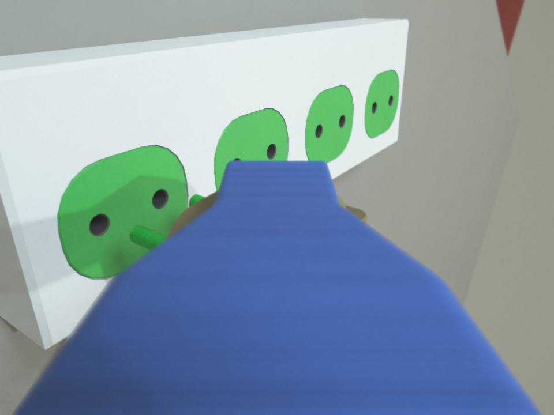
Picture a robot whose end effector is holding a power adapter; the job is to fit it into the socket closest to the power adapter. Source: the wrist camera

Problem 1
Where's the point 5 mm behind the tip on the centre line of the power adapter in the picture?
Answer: [180, 222]

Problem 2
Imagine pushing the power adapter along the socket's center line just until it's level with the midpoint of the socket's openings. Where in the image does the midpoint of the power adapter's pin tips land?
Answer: [137, 206]

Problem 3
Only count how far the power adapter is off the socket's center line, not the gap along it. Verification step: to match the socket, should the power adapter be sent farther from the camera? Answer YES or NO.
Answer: NO

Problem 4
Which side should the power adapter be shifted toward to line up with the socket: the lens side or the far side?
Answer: the lens side

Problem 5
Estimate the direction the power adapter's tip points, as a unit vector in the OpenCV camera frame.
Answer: [-0.82, -0.26, 0.52]

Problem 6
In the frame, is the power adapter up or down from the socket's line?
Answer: It's up from the line in the frame.

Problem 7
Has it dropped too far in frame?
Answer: No

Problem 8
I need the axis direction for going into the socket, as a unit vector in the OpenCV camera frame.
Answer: [-0.81, -0.24, 0.54]

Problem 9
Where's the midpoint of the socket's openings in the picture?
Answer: [131, 211]

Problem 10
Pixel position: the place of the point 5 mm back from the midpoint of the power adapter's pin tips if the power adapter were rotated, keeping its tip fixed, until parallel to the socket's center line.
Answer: [180, 221]

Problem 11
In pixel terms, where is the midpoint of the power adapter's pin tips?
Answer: [166, 216]

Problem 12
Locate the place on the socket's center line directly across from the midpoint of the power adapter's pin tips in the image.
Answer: [160, 222]

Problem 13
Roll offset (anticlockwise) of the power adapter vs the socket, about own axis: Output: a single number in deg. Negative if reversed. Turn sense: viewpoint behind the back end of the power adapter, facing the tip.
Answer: 3

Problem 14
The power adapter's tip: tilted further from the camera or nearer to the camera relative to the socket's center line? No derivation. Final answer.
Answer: Nearer

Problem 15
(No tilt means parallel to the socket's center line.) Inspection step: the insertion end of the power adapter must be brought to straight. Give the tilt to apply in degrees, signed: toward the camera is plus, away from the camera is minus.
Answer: -2°
